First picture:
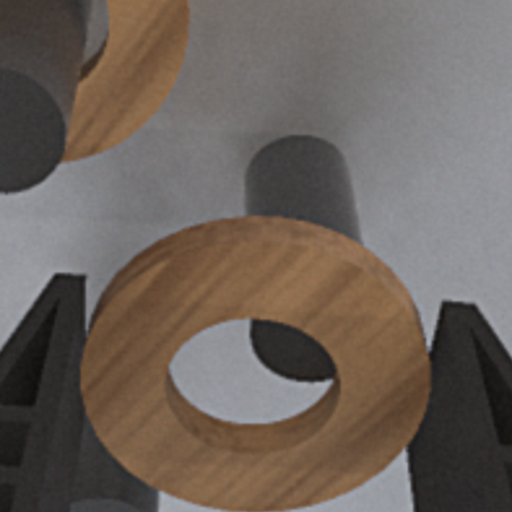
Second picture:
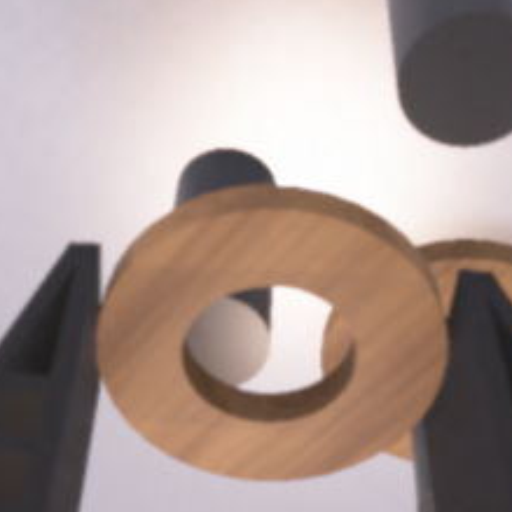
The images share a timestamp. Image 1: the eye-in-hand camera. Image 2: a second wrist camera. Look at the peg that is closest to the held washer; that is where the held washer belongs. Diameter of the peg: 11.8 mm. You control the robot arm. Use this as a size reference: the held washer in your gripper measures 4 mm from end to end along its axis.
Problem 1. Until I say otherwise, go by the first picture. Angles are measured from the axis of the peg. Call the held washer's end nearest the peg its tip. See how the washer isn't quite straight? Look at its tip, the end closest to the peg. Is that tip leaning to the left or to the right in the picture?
Right
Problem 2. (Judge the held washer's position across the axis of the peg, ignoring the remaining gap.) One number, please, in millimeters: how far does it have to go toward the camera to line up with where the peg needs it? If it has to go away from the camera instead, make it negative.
+2.1 mm
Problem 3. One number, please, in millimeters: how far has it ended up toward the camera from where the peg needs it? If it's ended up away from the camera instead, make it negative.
-2.1 mm
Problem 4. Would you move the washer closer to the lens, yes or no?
Yes
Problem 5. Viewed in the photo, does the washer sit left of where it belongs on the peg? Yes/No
Yes
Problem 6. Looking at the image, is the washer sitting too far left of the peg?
Yes
